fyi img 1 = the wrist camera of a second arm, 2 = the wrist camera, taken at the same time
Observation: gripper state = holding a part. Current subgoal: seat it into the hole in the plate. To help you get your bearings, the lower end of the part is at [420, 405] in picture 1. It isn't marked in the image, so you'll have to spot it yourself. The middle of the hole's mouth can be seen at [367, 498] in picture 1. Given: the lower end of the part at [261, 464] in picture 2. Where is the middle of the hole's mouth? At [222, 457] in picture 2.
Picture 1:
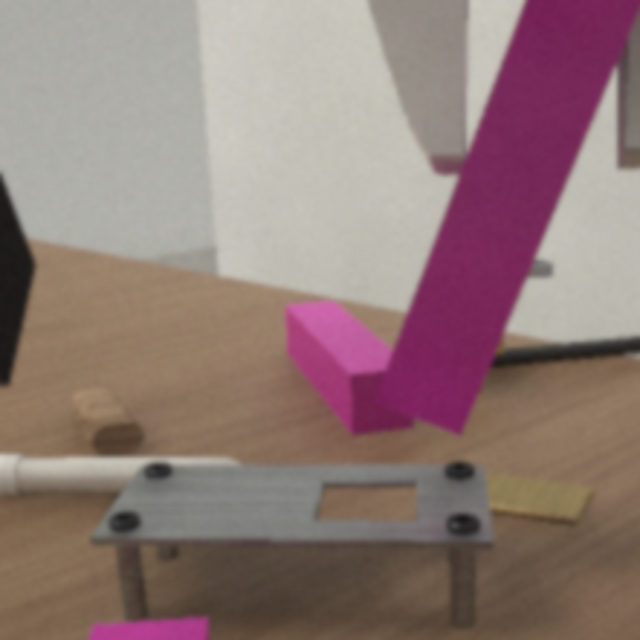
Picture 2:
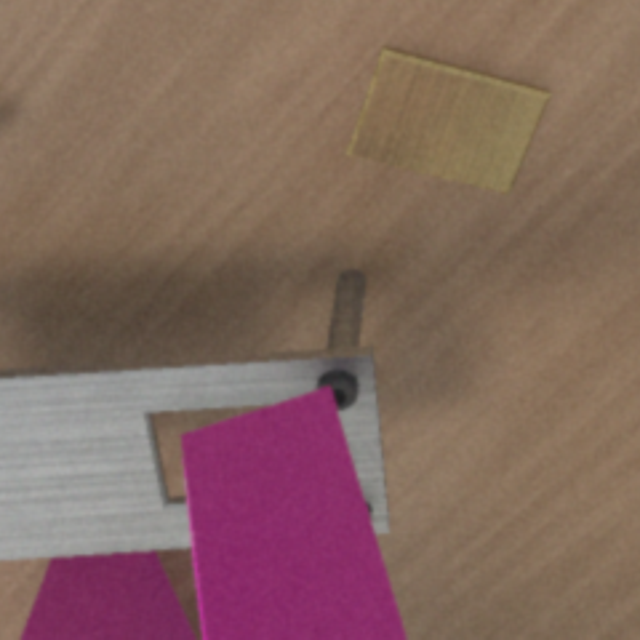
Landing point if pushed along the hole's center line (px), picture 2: [279, 370]
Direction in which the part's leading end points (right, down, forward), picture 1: [-0.30, 0.88, 0.37]
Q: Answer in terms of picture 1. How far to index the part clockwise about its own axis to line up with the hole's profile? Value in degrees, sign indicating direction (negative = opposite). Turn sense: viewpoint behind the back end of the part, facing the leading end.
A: -3.7
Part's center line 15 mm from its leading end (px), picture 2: [283, 572]
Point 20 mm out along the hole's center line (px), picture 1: [365, 406]
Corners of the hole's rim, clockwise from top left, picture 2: [147, 414], [279, 406], [293, 499], [166, 507]
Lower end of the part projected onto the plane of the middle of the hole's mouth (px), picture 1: [421, 467]
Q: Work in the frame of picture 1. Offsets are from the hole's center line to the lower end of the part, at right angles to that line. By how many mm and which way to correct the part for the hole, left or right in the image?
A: 11 mm left
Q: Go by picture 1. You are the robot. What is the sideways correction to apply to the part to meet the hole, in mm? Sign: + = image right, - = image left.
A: -11 mm
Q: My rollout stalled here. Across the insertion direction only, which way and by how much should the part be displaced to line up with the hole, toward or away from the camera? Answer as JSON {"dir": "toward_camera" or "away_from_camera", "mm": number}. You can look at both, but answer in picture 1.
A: {"dir": "toward_camera", "mm": 16}
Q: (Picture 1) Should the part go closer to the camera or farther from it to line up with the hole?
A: Closer
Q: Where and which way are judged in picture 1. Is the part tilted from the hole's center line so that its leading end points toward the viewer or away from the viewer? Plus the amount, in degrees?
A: 1.1° away
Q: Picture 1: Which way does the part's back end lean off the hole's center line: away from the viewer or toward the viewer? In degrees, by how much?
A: 1.1° toward
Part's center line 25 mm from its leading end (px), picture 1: [463, 297]
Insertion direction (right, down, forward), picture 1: [0.05, 0.94, 0.34]
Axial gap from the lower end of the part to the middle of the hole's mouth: 15 mm
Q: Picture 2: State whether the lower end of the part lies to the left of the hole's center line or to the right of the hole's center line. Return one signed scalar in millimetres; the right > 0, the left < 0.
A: 6
